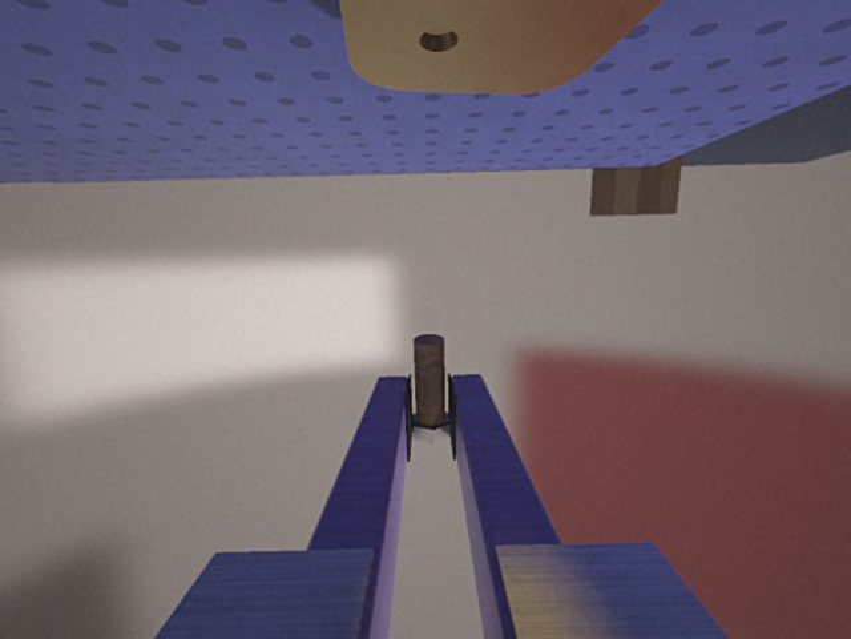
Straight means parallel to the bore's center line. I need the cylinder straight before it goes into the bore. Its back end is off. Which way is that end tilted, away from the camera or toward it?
Away from the camera.
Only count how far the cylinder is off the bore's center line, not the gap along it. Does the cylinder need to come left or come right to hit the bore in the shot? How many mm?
Right, 4.7 mm
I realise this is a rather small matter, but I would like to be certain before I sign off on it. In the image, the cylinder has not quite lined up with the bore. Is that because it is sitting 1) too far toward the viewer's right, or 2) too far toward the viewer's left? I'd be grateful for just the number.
2
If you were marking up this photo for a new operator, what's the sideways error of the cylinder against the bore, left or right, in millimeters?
Left, 4.7 mm
